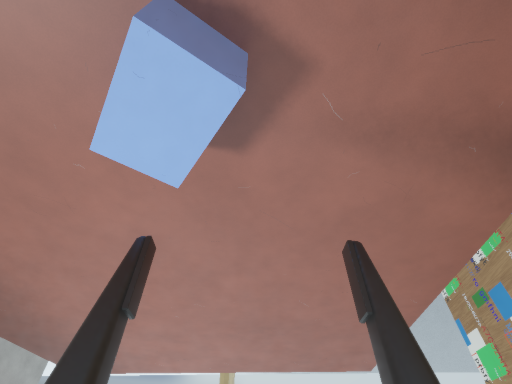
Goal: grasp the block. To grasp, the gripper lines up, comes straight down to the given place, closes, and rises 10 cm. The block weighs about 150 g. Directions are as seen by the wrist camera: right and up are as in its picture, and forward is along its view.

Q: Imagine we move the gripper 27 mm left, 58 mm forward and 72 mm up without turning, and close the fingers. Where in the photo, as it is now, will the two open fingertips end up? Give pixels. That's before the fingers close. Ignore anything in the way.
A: (144, 97) and (265, 101)

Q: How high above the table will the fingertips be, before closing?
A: 14 mm

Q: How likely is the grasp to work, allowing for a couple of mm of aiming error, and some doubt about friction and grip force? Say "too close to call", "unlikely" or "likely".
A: unlikely
